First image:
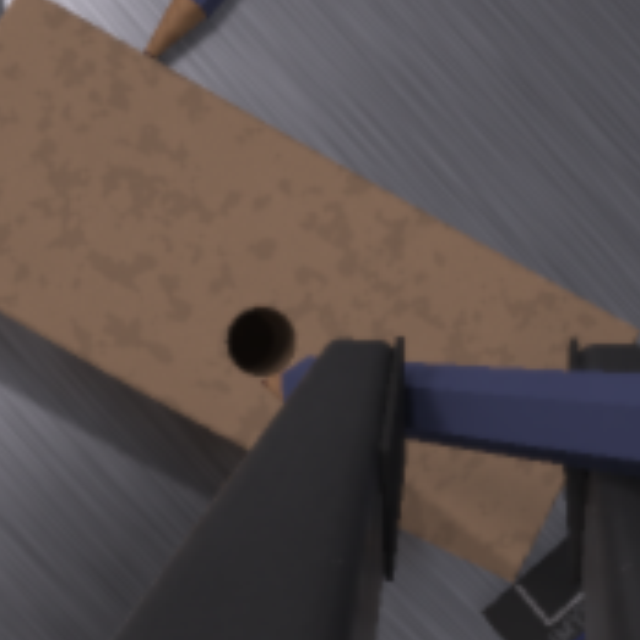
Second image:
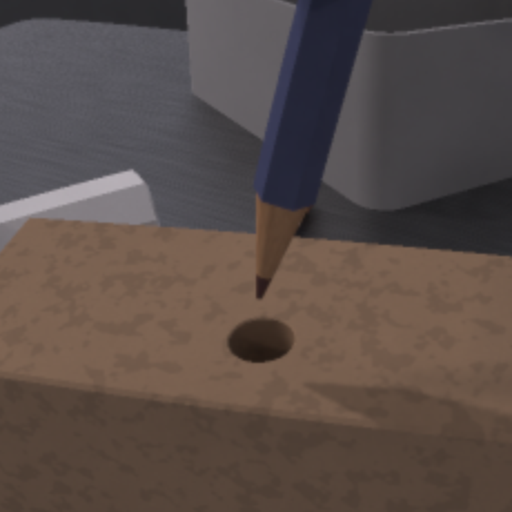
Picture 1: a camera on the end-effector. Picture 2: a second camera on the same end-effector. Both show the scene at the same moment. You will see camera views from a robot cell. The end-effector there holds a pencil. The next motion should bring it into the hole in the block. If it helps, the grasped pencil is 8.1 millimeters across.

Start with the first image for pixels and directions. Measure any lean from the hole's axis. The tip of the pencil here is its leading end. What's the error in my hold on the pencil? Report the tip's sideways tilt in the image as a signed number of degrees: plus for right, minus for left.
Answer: -16°
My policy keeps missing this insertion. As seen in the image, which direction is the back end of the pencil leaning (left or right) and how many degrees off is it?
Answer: Right, 16 degrees
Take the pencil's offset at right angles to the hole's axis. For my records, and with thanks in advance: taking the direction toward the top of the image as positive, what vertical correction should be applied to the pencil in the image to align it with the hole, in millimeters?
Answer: +5.3 mm
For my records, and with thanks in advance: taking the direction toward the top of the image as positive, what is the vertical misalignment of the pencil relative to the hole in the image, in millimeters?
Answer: -5.3 mm
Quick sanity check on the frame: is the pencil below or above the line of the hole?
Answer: Below
